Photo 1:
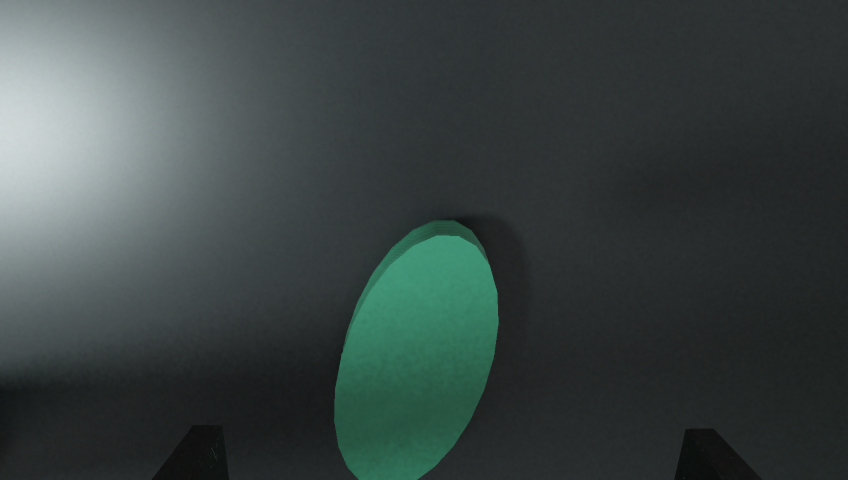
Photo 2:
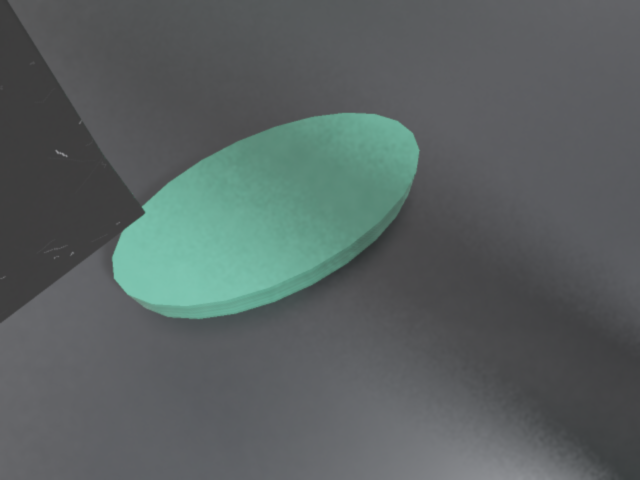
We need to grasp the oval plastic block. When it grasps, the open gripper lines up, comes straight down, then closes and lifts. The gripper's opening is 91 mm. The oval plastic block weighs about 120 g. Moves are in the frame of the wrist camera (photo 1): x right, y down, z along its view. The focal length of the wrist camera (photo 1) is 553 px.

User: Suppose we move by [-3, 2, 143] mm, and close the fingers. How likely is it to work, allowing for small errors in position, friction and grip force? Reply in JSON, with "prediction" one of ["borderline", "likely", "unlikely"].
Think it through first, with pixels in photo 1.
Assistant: Open fingertips: [331, 345] and [529, 347]
Their height above the table: 7 mm
Way in: clear.
The fingers overlap it by 13 mm from their tips.
Width at the pads: 68 mm
Once gripped, the pads press on it about 5° from head-on.
Weight: about 120 g
Center of mass: [413, 361], 6 mm horizontally from the middle of where it's gripped
The pads can hold that.
Answer: {"prediction": "likely"}

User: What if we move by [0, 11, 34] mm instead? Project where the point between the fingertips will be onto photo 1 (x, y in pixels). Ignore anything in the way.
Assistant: [447, 459]

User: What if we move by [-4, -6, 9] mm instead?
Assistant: [431, 425]

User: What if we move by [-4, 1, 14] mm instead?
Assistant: [434, 451]

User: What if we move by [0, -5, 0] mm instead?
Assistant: [454, 447]
